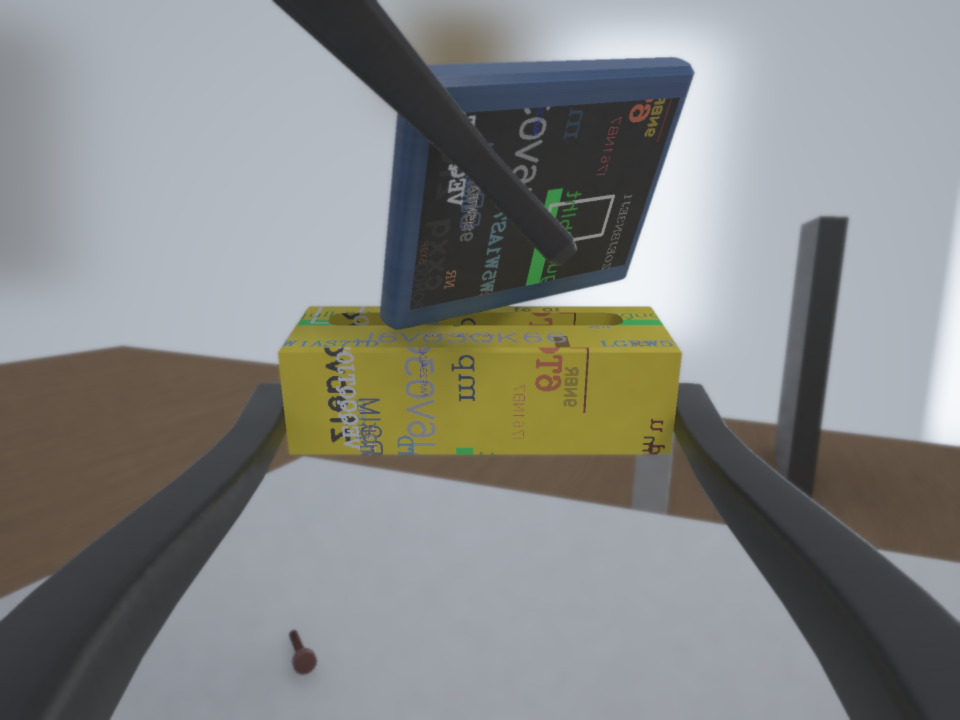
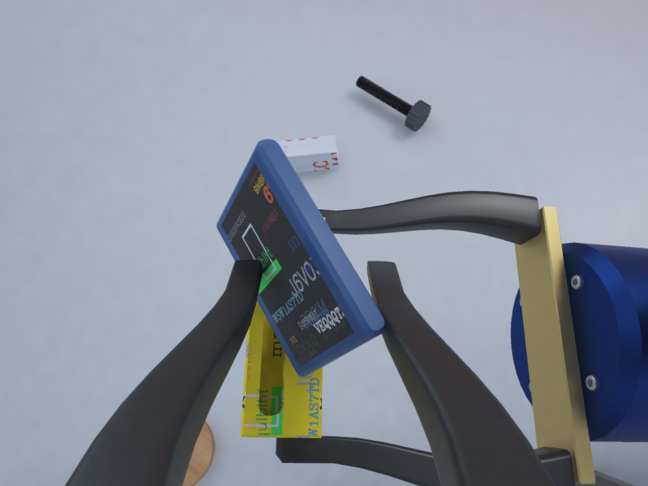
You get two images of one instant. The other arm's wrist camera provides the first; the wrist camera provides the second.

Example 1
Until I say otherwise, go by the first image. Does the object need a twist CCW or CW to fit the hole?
It needs a 32° twist CW.
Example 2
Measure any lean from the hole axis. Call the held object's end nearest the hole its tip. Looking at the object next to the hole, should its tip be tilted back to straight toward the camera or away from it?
Its tip should be tilted back toward the camera.
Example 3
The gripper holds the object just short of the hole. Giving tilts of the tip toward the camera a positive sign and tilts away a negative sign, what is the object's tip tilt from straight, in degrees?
-16°
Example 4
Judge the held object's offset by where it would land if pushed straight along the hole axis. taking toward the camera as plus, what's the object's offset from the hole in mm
-4.3 mm
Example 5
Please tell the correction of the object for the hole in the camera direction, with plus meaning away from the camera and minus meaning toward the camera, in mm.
-4.3 mm
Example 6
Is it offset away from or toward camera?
Away
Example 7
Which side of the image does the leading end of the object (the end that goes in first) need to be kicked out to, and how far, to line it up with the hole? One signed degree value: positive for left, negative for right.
-9°
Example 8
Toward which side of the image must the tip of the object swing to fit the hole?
Right
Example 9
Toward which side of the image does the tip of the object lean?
Left
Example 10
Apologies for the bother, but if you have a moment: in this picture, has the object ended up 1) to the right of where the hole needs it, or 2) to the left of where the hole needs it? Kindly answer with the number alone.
1
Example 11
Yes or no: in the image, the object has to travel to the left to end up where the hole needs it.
Yes
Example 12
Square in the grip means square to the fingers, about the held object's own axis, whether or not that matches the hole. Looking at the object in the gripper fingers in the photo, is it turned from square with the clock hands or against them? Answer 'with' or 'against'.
against
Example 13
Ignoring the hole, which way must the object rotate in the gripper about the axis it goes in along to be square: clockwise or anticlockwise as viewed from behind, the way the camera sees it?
clockwise
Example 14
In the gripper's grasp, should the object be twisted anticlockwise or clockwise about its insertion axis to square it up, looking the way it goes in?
Clockwise
